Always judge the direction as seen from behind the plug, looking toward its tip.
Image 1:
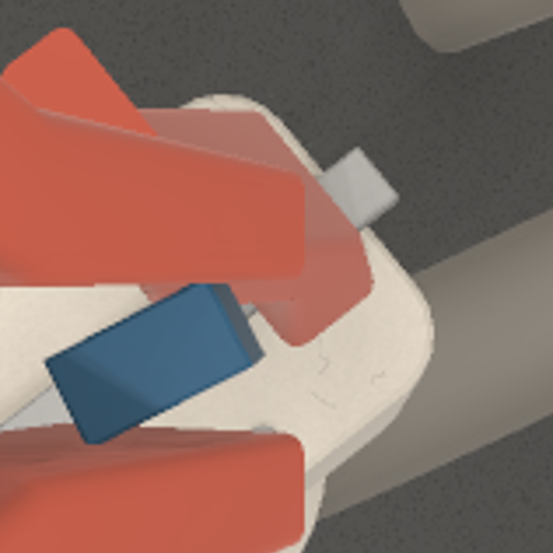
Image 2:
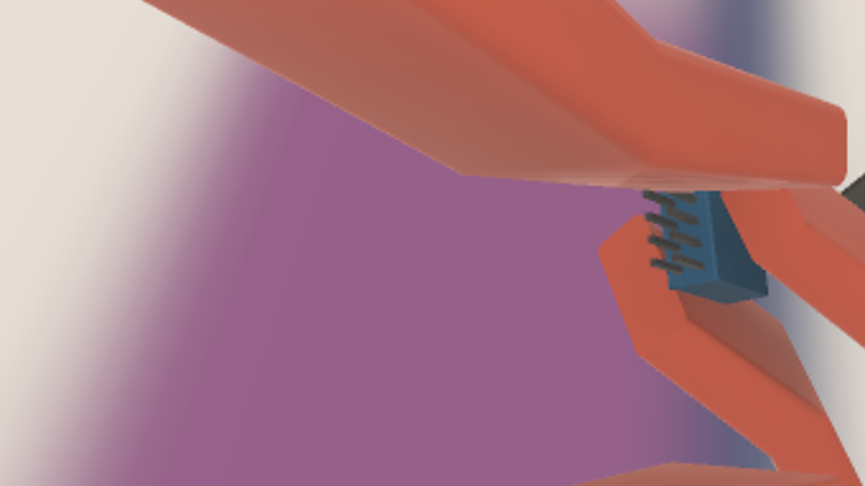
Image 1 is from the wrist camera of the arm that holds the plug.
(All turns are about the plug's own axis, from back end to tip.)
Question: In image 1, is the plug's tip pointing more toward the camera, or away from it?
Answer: away
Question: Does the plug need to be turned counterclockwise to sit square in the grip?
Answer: no
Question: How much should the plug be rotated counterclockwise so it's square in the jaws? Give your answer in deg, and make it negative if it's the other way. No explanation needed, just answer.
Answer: -27
